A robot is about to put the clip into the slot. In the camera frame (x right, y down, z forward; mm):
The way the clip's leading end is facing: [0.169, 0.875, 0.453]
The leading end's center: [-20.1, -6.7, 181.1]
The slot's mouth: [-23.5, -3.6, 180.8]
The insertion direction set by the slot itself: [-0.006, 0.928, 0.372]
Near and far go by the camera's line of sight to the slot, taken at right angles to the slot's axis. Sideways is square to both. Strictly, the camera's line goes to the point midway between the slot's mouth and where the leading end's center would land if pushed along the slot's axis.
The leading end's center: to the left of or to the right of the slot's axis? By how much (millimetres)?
right, 3.5 mm
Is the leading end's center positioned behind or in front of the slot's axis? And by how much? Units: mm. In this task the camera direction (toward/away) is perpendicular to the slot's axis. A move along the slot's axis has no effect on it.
behind, 1.0 mm
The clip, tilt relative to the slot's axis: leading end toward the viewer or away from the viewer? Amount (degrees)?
away, 4.2°
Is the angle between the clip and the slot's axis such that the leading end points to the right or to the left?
right
